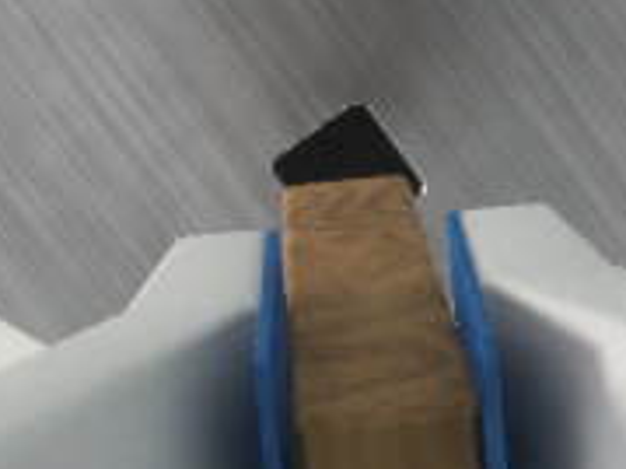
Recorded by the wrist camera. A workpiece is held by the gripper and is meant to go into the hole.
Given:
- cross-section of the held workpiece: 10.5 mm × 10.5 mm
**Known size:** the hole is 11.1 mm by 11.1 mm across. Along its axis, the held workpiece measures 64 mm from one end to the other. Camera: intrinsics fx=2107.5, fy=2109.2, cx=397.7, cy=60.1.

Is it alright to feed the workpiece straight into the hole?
No. Turn the workpiece 31 degrees anticlockwise, as seen from its tail end. Then slide it straight in.
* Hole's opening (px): (348, 177)
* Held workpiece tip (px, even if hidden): (350, 240)
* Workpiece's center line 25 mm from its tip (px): (363, 318)
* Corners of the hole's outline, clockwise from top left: (267, 165), (360, 97), (428, 189), (335, 255)
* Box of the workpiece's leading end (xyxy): [291, 182, 409, 298]
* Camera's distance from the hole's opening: 20.3 cm
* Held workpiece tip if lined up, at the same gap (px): (352, 242)
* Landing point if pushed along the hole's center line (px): (346, 175)
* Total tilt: 1 degree
